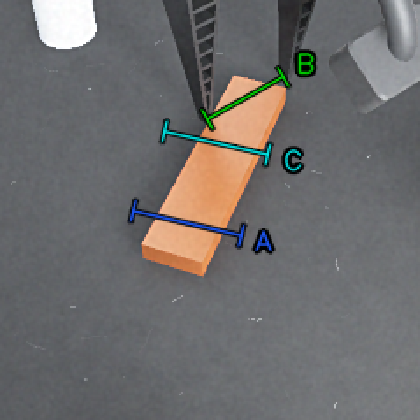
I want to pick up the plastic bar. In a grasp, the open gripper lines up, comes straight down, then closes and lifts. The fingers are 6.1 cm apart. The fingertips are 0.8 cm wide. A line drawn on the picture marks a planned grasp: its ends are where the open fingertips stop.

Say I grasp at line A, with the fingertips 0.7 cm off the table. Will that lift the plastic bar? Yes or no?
Yes
